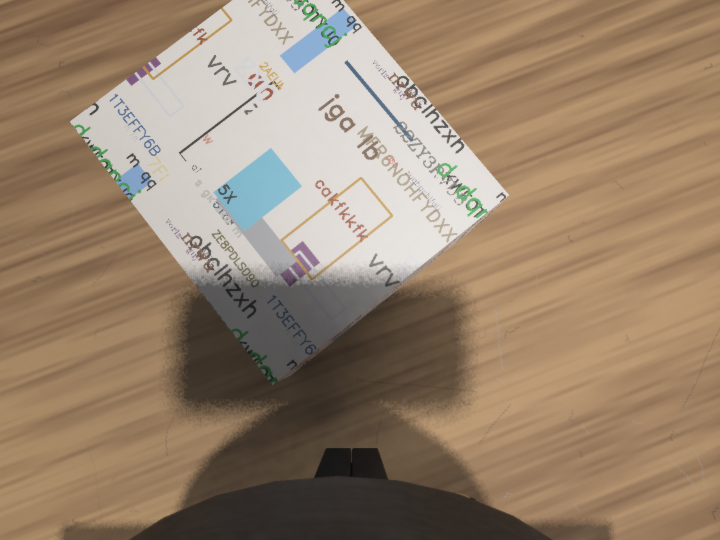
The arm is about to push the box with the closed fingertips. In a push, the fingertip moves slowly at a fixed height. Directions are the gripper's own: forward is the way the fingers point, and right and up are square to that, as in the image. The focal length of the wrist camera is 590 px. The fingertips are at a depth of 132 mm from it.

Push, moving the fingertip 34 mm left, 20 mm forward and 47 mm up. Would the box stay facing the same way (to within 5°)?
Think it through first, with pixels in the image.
The push goes from [352, 467] to [205, 244].
In the image, it goes mostly up.
The center of mass is at [295, 176].
The push's line passes left of the center of mass.
Pushing up, left of the center of mass, turns it clockwise.
Answer: No
